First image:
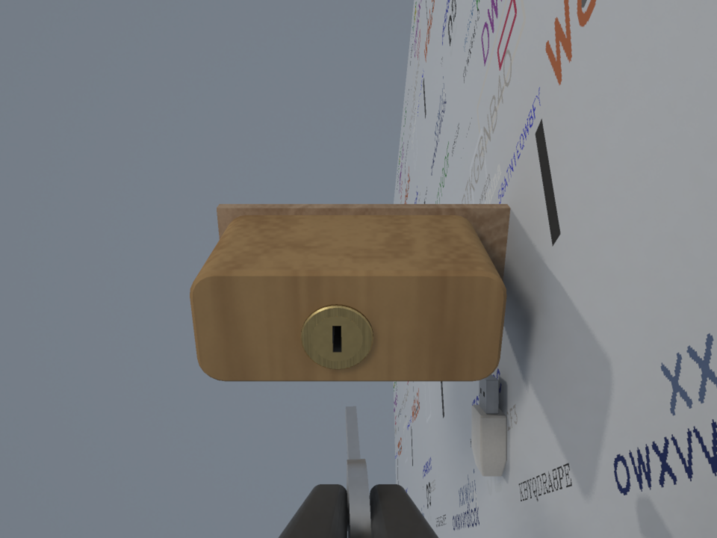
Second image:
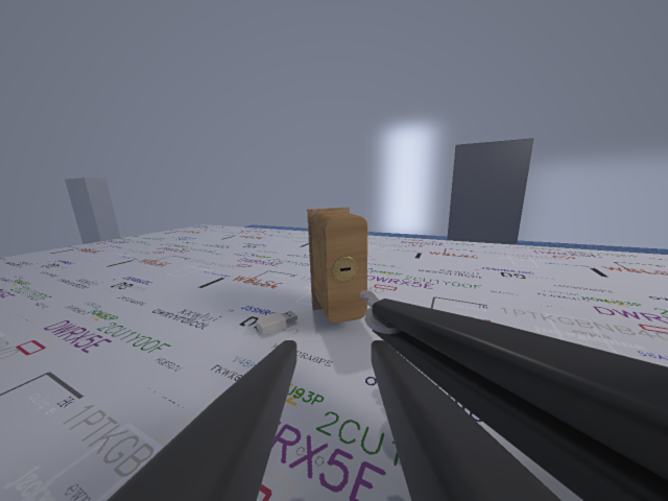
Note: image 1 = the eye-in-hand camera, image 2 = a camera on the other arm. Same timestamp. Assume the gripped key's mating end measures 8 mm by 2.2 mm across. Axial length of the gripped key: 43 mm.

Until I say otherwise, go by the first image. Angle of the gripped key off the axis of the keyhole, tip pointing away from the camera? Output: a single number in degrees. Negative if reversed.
-1
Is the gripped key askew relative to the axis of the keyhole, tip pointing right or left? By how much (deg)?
left, 3 degrees
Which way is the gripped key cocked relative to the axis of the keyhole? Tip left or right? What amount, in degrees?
left, 3 degrees
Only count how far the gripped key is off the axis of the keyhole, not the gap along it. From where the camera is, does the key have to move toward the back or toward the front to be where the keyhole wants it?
back
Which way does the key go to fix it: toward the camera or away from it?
Away from the camera, 1.1 mm.
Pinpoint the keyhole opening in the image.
(337, 339)
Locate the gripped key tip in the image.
(350, 413)
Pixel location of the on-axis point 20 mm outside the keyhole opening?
(334, 380)
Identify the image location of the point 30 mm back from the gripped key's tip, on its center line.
(357, 520)
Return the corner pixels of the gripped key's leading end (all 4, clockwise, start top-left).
(345, 408), (355, 408), (355, 417), (345, 417)
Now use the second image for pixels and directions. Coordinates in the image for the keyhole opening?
(345, 269)
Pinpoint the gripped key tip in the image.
(363, 291)
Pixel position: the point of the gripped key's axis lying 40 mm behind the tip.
(394, 327)
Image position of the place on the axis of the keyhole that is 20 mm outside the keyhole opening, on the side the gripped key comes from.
(354, 278)
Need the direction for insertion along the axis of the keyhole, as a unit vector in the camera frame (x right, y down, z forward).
[-0.27, -0.23, 0.93]
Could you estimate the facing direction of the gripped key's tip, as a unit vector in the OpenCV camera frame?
[-0.26, -0.29, 0.92]
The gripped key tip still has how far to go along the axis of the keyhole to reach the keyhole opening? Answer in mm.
34.5 mm
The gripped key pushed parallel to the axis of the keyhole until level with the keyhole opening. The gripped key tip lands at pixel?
(346, 274)
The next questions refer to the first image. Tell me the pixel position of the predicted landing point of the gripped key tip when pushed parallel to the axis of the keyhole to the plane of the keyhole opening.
(352, 336)
